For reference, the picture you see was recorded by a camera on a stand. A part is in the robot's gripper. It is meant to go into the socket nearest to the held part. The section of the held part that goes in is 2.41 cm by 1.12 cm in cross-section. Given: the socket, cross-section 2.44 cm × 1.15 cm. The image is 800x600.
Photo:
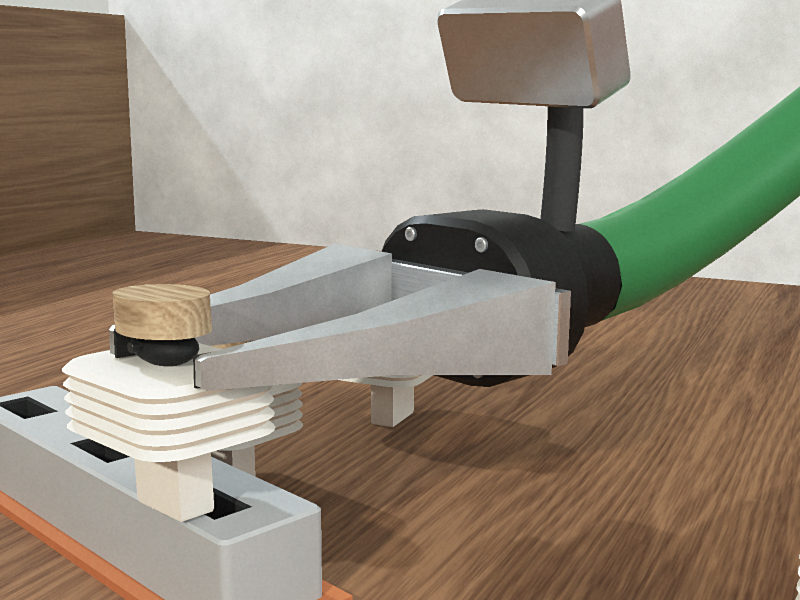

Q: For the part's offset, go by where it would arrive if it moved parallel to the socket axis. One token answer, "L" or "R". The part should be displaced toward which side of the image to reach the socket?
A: R
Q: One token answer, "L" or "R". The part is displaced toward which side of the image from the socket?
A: L
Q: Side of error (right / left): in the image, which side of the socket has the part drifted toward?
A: Left
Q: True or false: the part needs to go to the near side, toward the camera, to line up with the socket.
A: False
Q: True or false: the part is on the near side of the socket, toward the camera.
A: True
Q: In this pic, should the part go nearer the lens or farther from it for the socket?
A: Farther
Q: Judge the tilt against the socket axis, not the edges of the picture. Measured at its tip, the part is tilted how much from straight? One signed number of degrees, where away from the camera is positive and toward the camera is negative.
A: -1.9°
